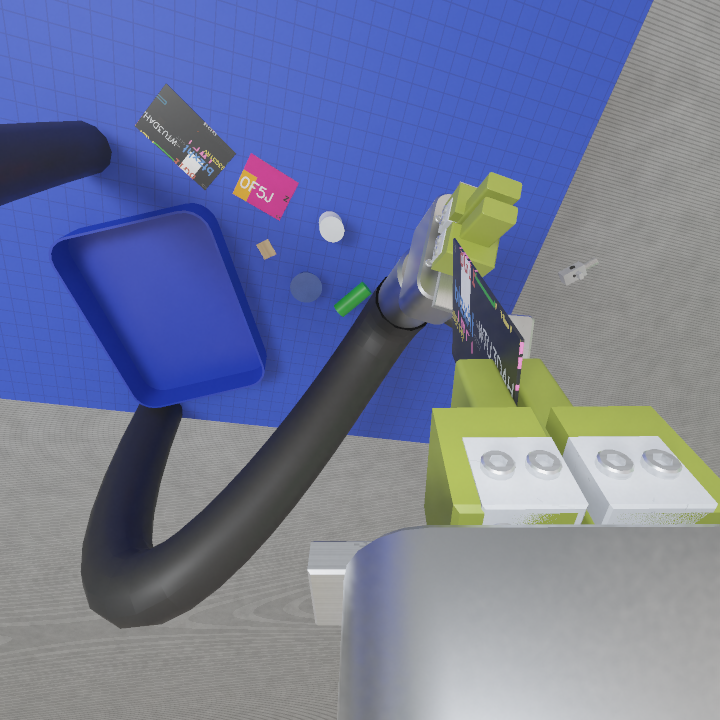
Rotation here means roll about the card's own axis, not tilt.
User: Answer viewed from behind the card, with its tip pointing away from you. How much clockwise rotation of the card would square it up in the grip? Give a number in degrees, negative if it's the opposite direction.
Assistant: 5

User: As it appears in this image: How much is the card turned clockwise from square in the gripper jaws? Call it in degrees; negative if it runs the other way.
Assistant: -5
